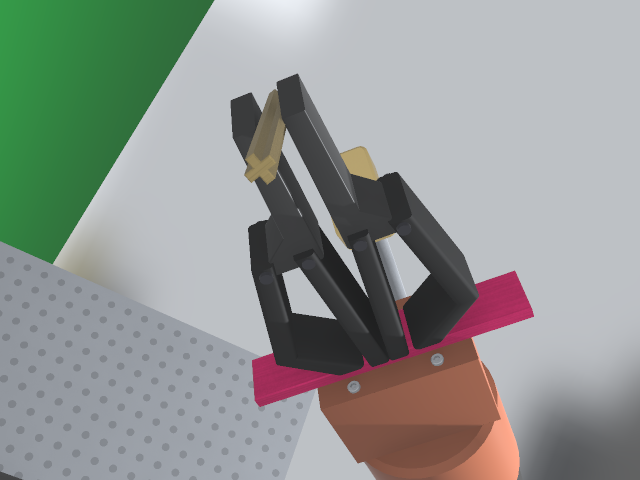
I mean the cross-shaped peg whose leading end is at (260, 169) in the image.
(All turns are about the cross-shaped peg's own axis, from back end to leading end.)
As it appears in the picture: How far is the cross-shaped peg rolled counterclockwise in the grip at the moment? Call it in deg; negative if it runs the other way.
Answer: 18
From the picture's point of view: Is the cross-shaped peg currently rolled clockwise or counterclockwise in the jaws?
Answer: counterclockwise
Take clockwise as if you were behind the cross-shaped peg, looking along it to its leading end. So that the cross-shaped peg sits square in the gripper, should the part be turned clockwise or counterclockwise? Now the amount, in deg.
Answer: counterclockwise, 18 deg
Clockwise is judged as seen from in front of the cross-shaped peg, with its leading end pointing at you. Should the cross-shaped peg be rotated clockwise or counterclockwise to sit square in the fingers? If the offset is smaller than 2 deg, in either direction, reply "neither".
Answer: clockwise
